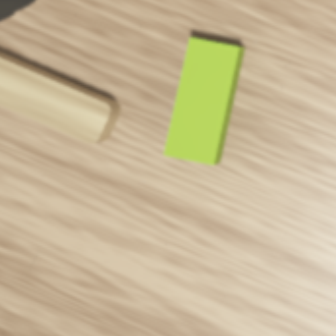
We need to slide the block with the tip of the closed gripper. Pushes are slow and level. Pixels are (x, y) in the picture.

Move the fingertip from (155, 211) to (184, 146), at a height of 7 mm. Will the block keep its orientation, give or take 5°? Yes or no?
Yes
